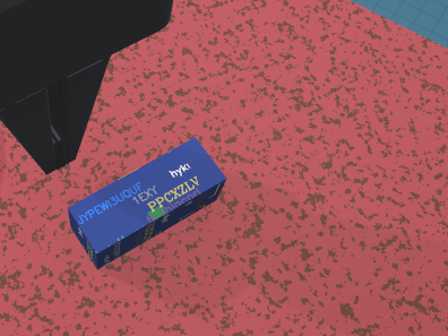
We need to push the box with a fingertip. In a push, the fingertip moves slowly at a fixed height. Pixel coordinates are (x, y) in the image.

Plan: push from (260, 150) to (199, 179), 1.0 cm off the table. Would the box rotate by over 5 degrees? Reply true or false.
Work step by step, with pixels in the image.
In the image, it goes mostly left.
The center of mass is at (146, 203).
The push's line passes through the center of mass.
Pushing left, through the center of mass, slides it with almost no turn.
Answer: false
